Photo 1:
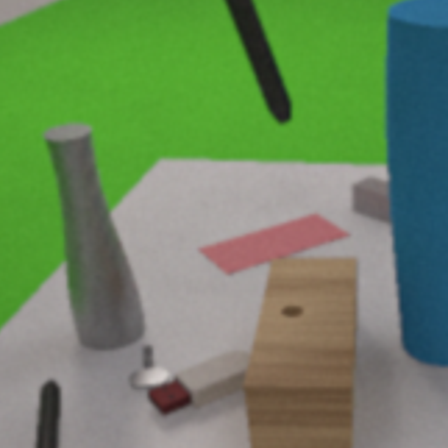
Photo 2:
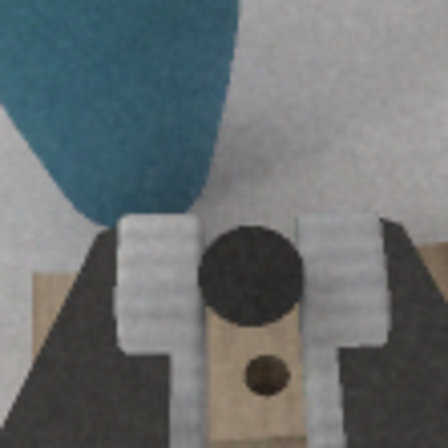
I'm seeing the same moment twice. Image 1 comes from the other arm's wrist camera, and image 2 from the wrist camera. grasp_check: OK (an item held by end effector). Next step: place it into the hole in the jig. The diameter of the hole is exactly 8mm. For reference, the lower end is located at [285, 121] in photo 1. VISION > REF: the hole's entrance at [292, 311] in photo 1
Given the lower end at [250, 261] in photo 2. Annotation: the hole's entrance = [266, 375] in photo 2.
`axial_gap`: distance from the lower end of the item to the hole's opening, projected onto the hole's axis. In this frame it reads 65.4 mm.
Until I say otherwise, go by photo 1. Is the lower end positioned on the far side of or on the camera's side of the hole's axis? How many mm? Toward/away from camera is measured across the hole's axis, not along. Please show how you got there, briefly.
Photo 1: lower end at [285, 121], hole at [292, 311]
Photo 2: lower end at [250, 261], hole at [266, 375]
Let g be the gap along the axis, d the offset away from photo 1's camera, and s the offset to the right in photo 1
s ≈ 1.6 mm
In photo 1 it looks 57.6 mm out along the axis: 0.86 g + 0.51 d = 57.6
In photo 2 it looks -2.9 mm across the axis (right is positive): -0.97 d - 0.26 s = -2.9
Solving: g = 65.5 mm, d = 2.6 mm
=> 2.6 mm to the far side
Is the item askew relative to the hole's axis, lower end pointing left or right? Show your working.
Lower end at [285, 121]
30 mm back along its center line: [246, 21]
If it were straight, that would be at [279, 14]
The difference has a component of 33.2 px left
At about 3.51 px/mm, that's 33.2 / 3.51 = 9.5 mm
Its top leans asin(9.5 / 30) = 18° that way, so its lower end points right
=> right
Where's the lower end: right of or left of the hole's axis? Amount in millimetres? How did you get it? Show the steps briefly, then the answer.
Lower end at [285, 121], hole at [292, 311]
Gap along the axis ≈ 65.4 mm
Pushed straight in, it lands at [296, 307]
Its miss has a component of 4.4 px right
Scale that way ≈ 2.82 px/mm
Offset = 4.4 / 2.82 = 1.6 mm
=> 1.6 mm right
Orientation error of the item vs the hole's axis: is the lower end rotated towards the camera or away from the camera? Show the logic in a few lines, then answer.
If it were straight, the item would be seen about 72° from end-on
It's seen about 77° from end-on
Its top leans 77 - 72 = 5° away from the camera, so its lower end points towards the camera
=> towards
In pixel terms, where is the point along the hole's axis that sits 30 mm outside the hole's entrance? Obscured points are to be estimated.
[287, 232]
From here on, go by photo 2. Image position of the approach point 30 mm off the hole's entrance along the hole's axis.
[269, 334]
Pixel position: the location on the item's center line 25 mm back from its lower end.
[251, 264]
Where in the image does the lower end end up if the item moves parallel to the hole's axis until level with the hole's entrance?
[250, 370]
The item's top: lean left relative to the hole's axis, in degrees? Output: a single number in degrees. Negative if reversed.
0
